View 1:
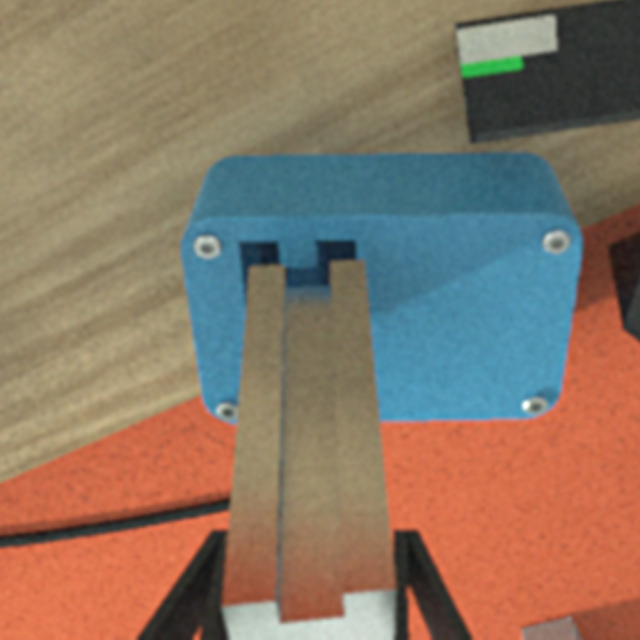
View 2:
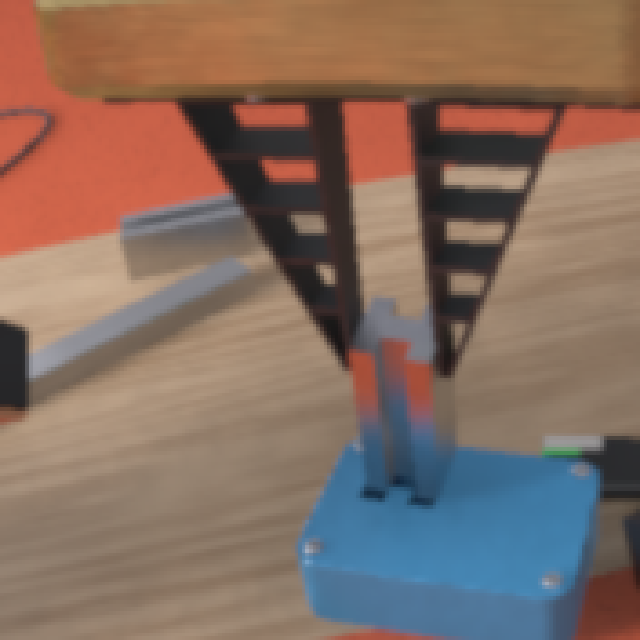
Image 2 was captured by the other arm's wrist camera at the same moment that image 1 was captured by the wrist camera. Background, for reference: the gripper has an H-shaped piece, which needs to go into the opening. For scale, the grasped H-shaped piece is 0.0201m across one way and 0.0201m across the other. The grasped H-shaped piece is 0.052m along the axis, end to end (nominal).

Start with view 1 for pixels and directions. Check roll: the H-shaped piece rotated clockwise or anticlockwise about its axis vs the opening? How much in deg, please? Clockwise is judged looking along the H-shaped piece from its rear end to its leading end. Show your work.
Across its leading end, its midline runs from (254, 305) to (364, 298)
Matched to the opening, that would run from (254, 305) to (364, 298)
So it's rolled about 0°
So: 0°

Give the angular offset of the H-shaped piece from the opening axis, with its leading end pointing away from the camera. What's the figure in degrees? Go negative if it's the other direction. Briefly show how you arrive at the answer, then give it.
Leading end at (310, 301)
50 mm back along its center line: (313, 617)
If it were straight, that would be at (281, 591)
The difference has a component of 30.3 px further from the camera
At about 4.85 px/mm, that's 30.3 / 4.85 = 6.2 mm
Its rear end leans asin(6.2 / 50) = 7° that way, so its leading end points nearer to the camera
So: -7

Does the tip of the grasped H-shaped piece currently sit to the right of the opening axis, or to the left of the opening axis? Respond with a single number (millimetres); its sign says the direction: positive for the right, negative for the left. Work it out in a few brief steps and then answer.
Leading end at (310, 301), opening at (300, 286)
Gap along the axis ≈ 4.3 mm
Pushed straight in, it lands at (311, 286)
Its miss has a component of 11.3 px to the right
Scale that way ≈ 5.32 px/mm
Offset = 11.3 / 5.32 = 2.1 mm
So: 2.1

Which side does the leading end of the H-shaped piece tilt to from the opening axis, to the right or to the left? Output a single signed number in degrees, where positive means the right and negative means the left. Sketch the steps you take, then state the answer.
Leading end at (310, 301)
50 mm back along its center line: (313, 617)
If it were straight, that would be at (281, 591)
The difference has a component of 35.4 px to the right
At about 8.12 px/mm, that's 35.4 / 8.12 = 4.4 mm
Its rear end leans asin(4.4 / 50) = 5° that way, so its leading end points to the left
So: -5

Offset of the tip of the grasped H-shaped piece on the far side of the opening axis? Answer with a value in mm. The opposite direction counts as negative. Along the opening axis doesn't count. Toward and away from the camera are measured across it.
-0.3
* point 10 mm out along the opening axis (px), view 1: (295, 325)
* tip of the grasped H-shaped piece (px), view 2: (412, 466)
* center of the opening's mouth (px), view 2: (406, 477)
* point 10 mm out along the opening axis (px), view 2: (403, 449)
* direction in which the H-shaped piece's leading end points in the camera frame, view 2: [-0.01, 0.67, 0.74]
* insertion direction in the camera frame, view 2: [0.03, 0.77, 0.63]
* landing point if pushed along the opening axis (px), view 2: (413, 478)
